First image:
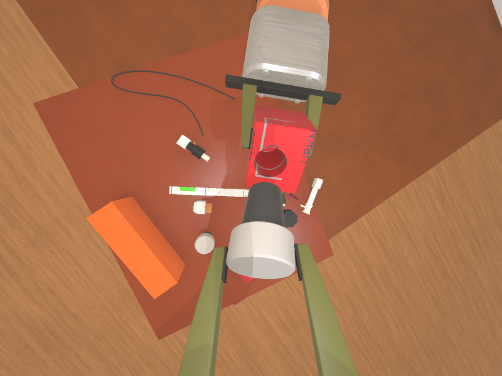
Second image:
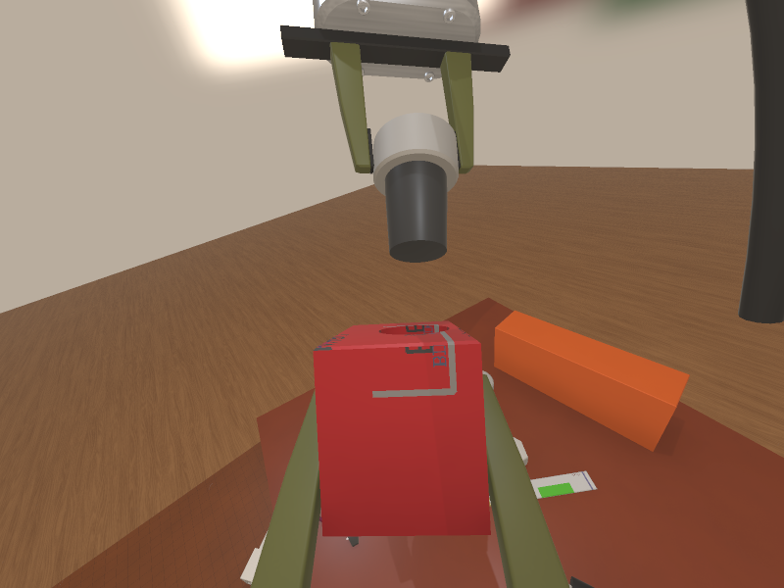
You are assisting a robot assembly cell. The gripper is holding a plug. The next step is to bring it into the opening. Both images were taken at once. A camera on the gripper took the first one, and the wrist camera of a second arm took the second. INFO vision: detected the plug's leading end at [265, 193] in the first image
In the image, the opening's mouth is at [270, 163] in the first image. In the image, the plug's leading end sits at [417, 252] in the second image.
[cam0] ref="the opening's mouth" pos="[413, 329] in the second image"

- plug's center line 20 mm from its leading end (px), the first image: [263, 220]
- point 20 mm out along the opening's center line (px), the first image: [271, 177]
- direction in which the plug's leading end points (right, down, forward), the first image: [0.10, -0.76, 0.64]
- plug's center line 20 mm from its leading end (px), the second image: [416, 203]
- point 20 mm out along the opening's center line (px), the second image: [410, 270]
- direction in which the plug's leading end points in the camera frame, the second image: [0.01, 0.97, -0.25]
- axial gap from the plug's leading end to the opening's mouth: 27 mm
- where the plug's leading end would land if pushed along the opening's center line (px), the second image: [421, 326]
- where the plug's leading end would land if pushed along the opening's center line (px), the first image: [264, 171]

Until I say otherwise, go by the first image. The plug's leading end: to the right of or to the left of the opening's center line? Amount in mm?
5 mm left

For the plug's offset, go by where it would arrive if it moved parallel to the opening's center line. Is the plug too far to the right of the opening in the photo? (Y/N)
N

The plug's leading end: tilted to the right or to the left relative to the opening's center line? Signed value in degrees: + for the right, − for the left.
5

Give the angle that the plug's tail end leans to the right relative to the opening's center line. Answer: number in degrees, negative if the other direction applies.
-5

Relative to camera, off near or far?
Far

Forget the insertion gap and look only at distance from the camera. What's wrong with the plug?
Too far from the camera.

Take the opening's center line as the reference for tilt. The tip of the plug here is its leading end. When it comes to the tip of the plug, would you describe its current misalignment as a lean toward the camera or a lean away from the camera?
Toward

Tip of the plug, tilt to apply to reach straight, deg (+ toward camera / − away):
-14°

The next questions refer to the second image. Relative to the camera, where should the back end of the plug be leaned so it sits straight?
Toward the camera
